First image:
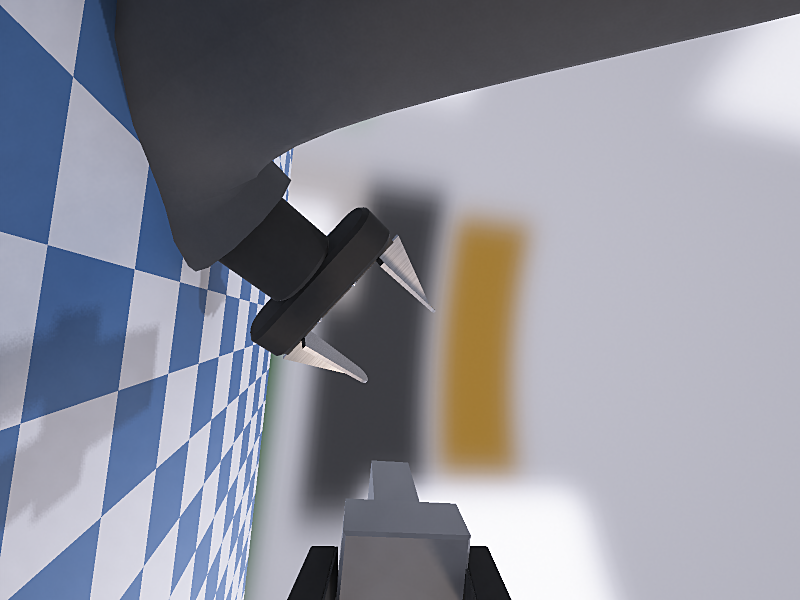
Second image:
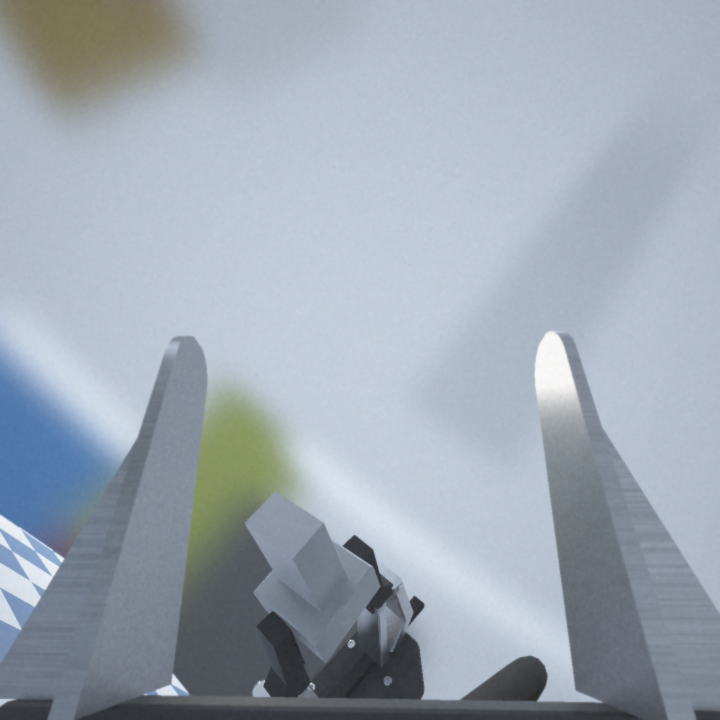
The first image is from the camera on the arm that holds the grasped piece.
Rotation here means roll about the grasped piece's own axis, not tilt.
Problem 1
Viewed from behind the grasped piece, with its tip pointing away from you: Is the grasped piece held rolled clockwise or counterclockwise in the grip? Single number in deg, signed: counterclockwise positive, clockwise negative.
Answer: -6
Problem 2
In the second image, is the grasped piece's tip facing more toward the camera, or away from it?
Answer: Toward
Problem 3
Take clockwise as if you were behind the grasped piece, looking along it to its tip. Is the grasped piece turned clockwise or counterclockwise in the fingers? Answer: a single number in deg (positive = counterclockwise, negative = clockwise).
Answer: -6
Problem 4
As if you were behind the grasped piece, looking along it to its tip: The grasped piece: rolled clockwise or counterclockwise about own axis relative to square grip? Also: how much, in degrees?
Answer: Clockwise, 6°
